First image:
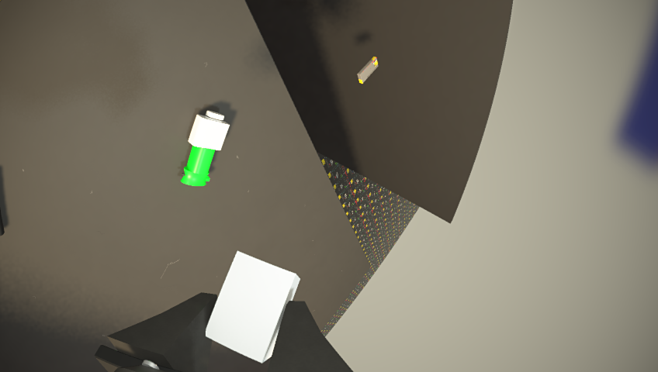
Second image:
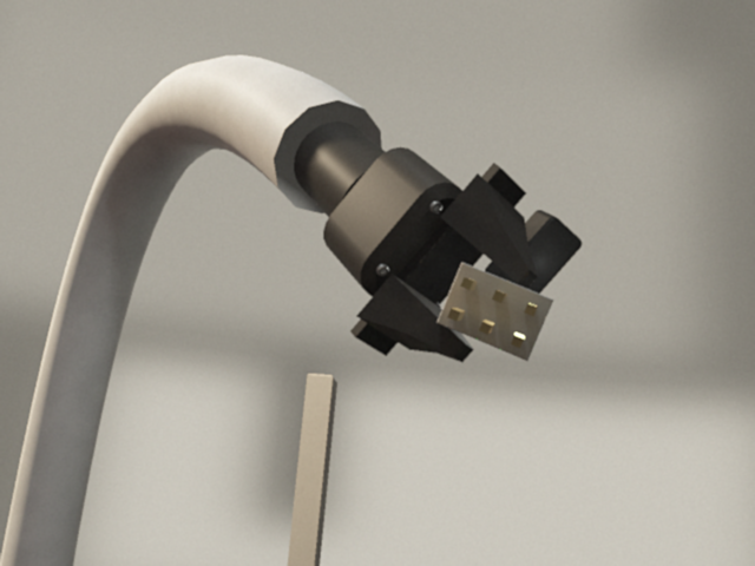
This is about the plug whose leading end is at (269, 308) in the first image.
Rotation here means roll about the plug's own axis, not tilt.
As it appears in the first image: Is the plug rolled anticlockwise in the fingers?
No
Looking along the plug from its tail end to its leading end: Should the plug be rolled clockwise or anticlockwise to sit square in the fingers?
Anticlockwise
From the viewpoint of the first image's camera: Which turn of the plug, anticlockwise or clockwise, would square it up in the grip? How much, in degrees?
Anticlockwise, 18°
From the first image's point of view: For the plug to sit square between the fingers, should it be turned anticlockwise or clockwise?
Anticlockwise
